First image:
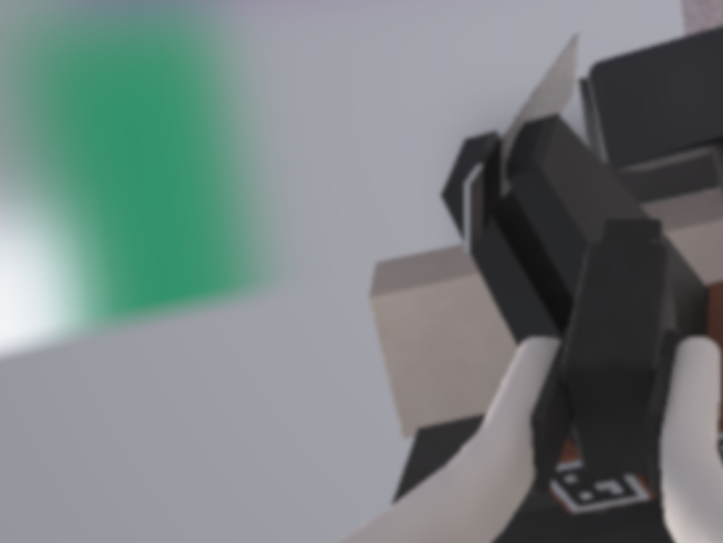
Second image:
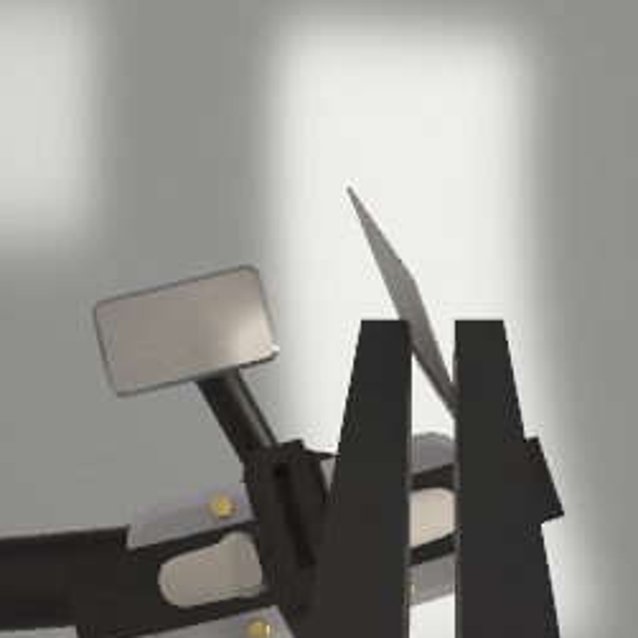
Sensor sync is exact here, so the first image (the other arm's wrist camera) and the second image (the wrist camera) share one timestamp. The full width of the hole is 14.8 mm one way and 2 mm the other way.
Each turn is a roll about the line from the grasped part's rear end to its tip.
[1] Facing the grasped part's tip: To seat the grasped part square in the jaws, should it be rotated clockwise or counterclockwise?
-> Counterclockwise

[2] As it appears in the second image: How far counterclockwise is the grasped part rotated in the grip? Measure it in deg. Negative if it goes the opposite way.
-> +30.0

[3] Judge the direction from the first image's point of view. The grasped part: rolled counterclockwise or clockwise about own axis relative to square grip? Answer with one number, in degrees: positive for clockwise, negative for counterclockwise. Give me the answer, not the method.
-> +30.0

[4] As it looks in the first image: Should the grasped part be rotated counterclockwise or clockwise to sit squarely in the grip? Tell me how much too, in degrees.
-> Counterclockwise, 30.0°

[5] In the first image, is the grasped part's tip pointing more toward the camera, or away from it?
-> Toward
